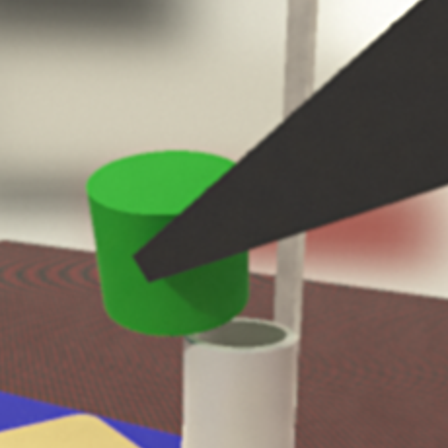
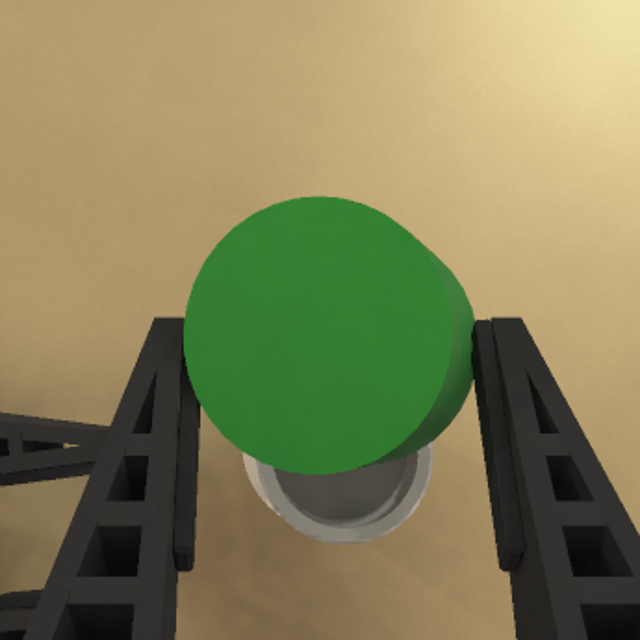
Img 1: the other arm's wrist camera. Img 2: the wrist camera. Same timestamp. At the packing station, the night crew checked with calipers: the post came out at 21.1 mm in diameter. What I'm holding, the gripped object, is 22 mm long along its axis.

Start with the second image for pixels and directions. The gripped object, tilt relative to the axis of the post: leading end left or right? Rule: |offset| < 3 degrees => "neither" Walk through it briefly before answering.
Leading end at (360, 345)
20 mm back along its center line: (318, 334)
If it were straight, that would be at (376, 333)
The difference has a component of 57.3 px left
At about 10.12 px/mm, that's 57.3 / 10.12 = 5.7 mm
Its rear end leans asin(5.7 / 20) = 17° that way, so its leading end points right
=> Right
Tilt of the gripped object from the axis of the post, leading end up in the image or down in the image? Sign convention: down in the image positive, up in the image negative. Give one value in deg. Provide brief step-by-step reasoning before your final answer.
Leading end at (360, 345)
20 mm back along its center line: (318, 334)
If it were straight, that would be at (376, 333)
The difference has a component of 0.2 px up in the image
At about 10.19 px/mm, that's 0.2 / 10.19 = 0.0 mm
Its rear end leans asin(0.0 / 20) = 0° that way
=> 0
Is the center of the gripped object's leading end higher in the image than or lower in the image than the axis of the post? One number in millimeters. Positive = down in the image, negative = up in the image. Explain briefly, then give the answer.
Leading end at (360, 345), post at (344, 452)
Gap along the axis ≈ 5.7 mm
Pushed straight on, it lands at (356, 348)
Its miss has a component of 104.9 px up in the image
Scale that way ≈ 8.53 px/mm
Offset = 104.9 / 8.53 = 12.3 mm
=> -12.3
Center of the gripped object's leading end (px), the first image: (176, 297)
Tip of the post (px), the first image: (240, 333)
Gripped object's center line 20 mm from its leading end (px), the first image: (168, 193)
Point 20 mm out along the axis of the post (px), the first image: (243, 222)
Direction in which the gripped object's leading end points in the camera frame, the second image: [0.28, 0.16, 0.95]
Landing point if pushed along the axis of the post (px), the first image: (177, 327)
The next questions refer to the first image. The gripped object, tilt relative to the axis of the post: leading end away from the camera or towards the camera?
Away
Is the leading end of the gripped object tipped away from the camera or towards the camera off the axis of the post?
Away
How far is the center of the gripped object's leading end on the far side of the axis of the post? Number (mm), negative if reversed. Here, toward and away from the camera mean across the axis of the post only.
3.6
